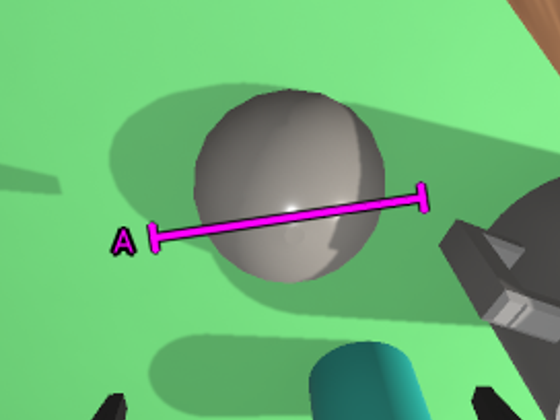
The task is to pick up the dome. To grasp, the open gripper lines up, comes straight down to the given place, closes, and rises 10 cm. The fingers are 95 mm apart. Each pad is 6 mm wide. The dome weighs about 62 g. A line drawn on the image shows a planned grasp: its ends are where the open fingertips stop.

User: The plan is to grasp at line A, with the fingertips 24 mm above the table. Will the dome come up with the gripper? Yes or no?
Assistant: No
